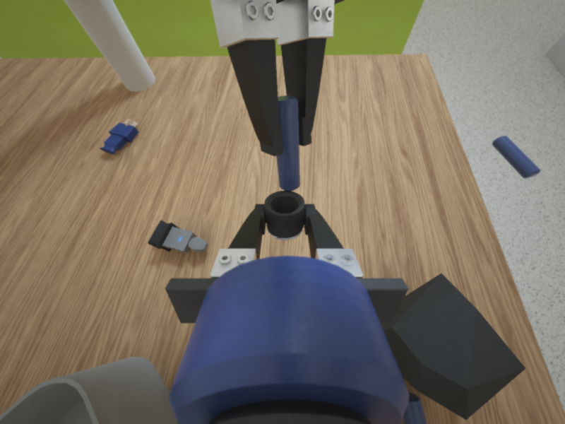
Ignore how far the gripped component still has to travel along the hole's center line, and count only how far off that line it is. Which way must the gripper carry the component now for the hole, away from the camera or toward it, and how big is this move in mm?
Toward the camera, 18.0 mm.
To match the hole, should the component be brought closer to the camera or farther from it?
Closer
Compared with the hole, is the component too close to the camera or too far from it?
Too far
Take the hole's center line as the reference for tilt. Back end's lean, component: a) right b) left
b
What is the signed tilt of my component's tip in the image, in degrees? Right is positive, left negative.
3°
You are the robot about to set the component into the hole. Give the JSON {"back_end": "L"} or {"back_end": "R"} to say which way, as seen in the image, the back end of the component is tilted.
{"back_end": "L"}
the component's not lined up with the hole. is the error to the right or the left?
to the right
